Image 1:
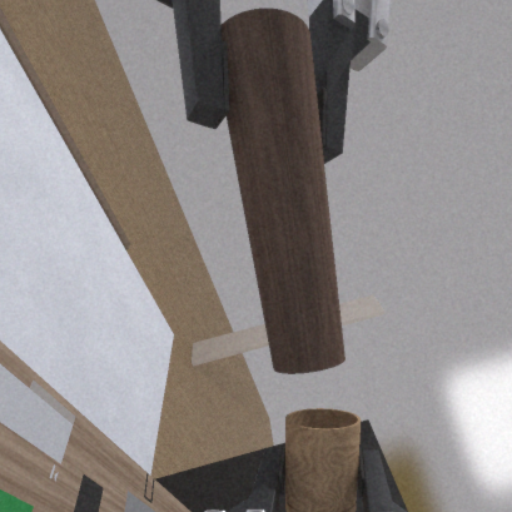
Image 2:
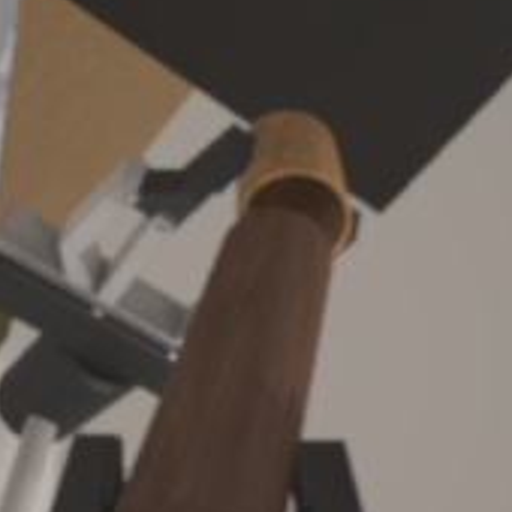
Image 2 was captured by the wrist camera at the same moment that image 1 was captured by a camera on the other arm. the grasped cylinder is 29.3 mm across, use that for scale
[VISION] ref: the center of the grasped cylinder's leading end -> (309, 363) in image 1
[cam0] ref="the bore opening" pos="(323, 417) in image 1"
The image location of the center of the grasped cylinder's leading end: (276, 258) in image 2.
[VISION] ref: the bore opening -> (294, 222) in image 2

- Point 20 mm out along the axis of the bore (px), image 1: (324, 371)
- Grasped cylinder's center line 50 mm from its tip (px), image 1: (289, 225)
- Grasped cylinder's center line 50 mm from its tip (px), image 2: (241, 378)
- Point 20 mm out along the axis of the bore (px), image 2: (298, 259)
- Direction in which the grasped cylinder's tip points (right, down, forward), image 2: [0.21, -0.60, 0.77]
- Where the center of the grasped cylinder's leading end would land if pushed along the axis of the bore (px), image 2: (272, 215)
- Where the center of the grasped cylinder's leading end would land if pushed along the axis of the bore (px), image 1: (308, 418)

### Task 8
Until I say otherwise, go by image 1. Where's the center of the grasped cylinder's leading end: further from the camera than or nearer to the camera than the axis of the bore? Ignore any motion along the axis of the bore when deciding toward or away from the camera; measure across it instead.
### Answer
Nearer

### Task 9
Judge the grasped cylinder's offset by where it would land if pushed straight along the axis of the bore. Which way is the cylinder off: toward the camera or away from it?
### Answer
Toward the camera, 2 mm.

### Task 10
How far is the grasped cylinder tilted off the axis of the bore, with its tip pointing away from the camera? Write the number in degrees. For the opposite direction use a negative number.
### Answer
6

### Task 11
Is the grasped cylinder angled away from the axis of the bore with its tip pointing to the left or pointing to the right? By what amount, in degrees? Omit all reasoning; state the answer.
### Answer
Right, 9 degrees

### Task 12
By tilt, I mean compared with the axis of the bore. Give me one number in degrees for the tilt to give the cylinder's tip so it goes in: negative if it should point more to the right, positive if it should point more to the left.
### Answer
+9°

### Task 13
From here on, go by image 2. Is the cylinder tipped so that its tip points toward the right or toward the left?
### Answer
Its tip points toward the right.

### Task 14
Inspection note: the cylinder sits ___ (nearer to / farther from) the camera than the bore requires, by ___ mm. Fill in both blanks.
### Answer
Nearer to, 3 mm
